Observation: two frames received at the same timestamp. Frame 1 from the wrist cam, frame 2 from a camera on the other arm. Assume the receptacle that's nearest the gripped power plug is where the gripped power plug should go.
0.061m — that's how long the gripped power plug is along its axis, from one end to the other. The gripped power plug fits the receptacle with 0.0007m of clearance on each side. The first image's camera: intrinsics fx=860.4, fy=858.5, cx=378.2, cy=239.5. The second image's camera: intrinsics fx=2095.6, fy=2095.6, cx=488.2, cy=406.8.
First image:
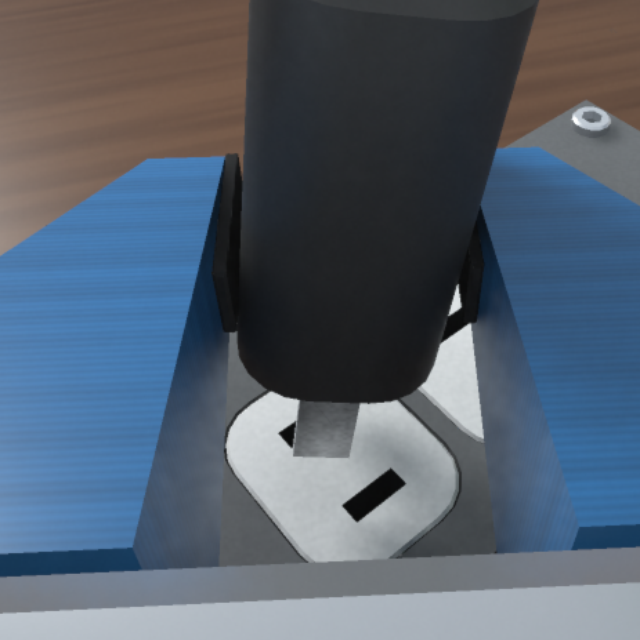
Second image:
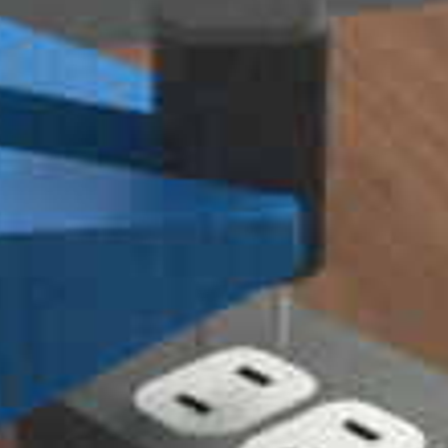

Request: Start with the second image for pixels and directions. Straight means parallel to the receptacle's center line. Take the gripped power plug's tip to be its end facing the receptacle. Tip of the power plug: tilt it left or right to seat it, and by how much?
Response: Right by 1.9°

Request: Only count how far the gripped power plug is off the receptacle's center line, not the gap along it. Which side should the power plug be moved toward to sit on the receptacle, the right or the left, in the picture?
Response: left

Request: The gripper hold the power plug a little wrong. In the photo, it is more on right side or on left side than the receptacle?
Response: Right side

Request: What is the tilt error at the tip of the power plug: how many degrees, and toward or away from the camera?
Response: 7.7° away from the camera

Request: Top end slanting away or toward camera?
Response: toward

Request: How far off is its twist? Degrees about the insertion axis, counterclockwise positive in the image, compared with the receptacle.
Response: -37.4

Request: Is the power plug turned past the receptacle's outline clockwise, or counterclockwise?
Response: clockwise

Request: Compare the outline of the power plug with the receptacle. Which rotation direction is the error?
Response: Clockwise

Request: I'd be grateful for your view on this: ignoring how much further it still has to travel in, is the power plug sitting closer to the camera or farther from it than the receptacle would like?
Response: farther

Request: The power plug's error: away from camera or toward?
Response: Away from the camera.
